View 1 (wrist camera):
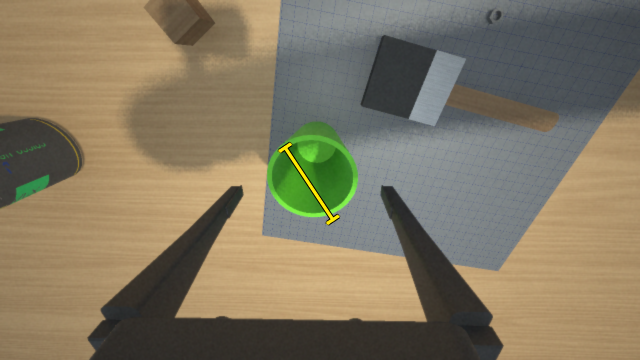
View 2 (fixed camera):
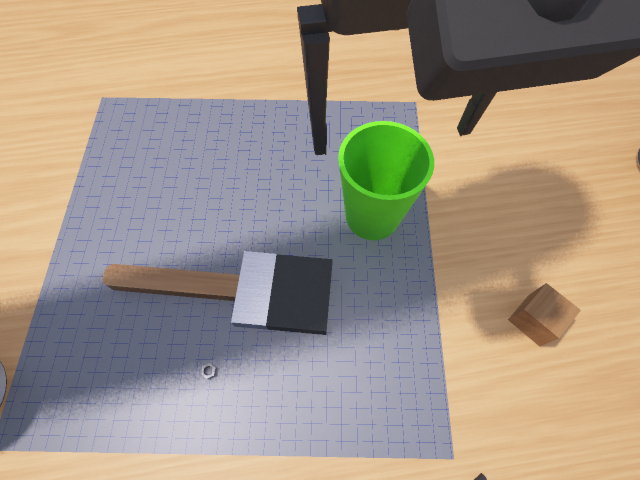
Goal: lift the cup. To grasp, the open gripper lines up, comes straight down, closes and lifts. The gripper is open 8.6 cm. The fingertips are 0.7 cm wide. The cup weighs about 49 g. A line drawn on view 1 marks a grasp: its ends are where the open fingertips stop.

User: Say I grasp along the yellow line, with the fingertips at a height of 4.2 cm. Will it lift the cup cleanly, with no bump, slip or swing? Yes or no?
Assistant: No
